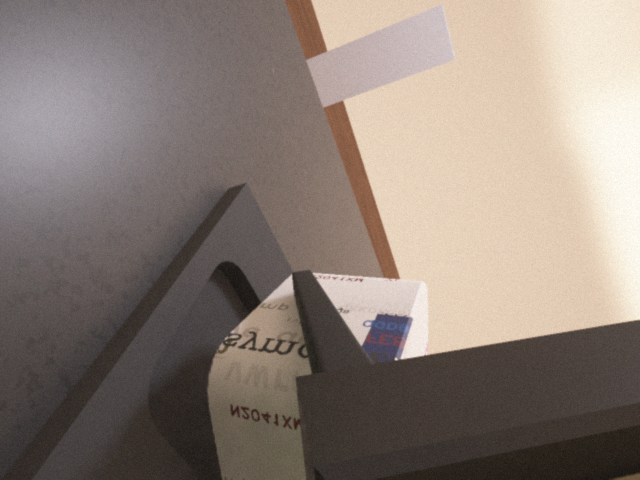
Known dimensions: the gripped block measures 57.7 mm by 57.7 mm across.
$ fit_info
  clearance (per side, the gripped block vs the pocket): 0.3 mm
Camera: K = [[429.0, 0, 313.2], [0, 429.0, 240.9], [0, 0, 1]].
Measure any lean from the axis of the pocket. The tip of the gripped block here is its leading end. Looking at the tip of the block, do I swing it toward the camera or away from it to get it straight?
Away
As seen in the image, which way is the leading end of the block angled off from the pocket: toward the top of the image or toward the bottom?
top
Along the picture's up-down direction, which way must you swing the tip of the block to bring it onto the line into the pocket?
Downward
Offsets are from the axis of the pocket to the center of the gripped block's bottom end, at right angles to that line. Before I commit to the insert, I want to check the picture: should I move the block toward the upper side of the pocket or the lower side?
Move it toward the upper side in the picture.
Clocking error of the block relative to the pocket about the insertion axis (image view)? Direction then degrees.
CW 16 deg
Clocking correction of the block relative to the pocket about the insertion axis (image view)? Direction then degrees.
CCW 16 deg
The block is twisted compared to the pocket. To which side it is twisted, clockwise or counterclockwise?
Clockwise
